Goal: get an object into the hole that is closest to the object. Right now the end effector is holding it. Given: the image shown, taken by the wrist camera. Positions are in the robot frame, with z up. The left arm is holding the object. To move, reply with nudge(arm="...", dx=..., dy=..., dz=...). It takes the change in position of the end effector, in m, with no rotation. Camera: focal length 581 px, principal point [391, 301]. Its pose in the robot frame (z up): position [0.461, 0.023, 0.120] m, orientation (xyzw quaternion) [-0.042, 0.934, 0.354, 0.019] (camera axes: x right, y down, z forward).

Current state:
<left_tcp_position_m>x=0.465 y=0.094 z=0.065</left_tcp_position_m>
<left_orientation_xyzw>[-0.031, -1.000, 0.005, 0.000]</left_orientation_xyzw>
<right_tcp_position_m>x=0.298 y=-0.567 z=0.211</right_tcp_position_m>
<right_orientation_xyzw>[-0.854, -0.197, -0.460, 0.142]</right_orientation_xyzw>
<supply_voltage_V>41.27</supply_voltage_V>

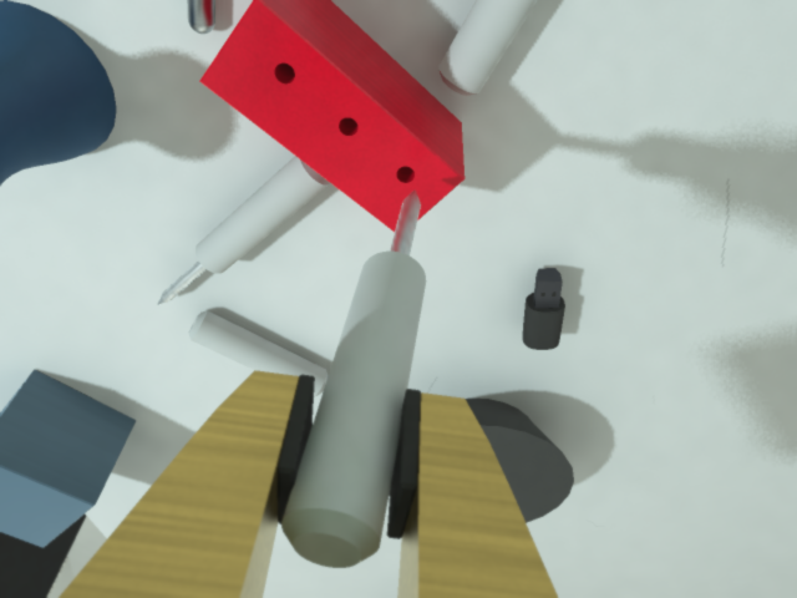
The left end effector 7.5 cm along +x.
nudge(arm="left", dx=0.075, dy=0.000, dz=0.000)
